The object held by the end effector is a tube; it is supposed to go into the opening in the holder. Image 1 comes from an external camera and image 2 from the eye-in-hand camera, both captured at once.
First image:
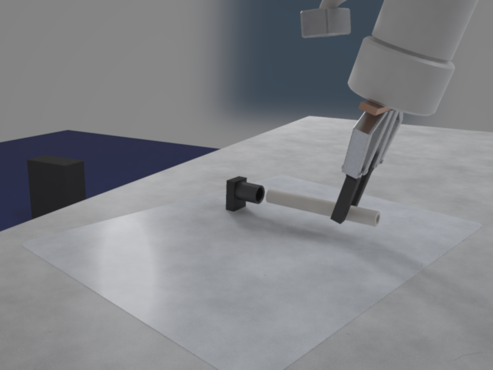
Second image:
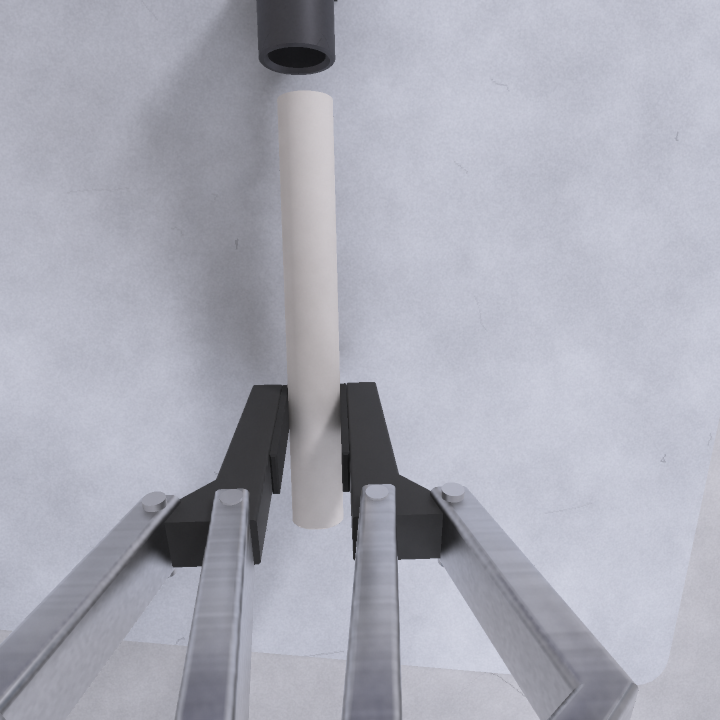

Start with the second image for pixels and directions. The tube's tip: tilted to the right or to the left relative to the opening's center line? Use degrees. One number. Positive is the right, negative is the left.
0

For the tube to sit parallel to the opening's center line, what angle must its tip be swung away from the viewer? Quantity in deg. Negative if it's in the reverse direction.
0

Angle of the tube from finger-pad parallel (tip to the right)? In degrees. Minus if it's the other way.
0
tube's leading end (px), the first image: (269, 195)
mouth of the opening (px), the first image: (260, 194)
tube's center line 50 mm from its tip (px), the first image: (312, 204)
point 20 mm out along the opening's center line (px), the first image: (276, 198)
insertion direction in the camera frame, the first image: [-0.84, -0.18, 0.52]
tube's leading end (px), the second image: (305, 100)
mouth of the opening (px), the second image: (297, 61)
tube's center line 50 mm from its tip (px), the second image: (310, 287)
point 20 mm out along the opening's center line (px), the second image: (299, 138)
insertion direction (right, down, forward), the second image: [-0.02, -0.99, -0.12]
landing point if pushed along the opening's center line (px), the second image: (303, 60)
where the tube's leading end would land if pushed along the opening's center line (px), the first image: (261, 193)
